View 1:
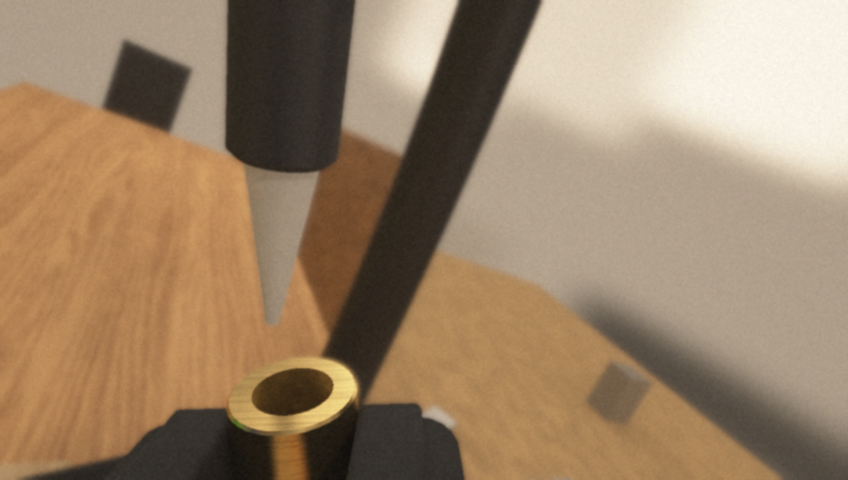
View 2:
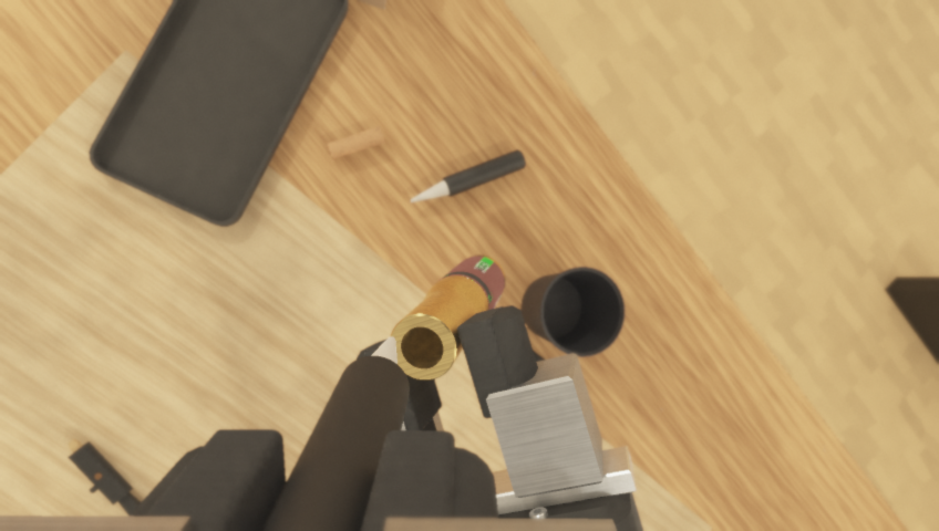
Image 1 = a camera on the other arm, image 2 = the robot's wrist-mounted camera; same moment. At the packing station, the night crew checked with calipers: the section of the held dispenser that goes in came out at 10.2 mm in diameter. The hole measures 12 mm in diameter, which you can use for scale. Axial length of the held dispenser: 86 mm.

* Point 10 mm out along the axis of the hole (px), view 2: (410, 360)
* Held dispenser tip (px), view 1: (272, 321)
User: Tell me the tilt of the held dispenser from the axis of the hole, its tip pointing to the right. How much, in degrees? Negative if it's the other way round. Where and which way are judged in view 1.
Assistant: -8
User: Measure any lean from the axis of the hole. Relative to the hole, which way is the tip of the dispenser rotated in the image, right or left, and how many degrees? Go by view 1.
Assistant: Left, 8 degrees
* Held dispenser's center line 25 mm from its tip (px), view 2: (376, 383)
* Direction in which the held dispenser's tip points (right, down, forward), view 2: [-0.01, -0.23, 0.97]
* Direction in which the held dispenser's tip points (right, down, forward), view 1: [-0.18, 0.90, 0.40]
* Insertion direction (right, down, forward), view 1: [0.00, 0.95, 0.31]
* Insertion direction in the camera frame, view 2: [0.20, -0.18, 0.96]
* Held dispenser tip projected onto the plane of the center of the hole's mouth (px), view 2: (401, 330)
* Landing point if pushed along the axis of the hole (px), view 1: (277, 368)
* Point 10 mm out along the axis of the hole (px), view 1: (287, 330)
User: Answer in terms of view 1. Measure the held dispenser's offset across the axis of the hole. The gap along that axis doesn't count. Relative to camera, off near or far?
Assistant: Far
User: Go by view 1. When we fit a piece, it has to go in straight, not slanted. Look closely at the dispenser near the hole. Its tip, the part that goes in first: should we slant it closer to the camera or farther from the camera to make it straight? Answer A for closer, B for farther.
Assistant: A
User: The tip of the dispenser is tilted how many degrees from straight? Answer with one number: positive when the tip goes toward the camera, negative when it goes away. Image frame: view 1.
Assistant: -9°
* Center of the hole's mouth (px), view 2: (422, 347)
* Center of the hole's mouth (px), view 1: (293, 390)
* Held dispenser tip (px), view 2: (391, 340)
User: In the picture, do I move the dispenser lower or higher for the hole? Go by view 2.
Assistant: Move it lower in the picture.
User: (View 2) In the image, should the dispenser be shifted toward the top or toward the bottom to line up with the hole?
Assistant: Toward the bottom
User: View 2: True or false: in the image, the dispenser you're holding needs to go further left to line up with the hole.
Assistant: False
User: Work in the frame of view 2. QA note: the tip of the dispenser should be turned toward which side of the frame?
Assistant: Right
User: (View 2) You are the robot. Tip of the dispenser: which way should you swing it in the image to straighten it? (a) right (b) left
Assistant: a
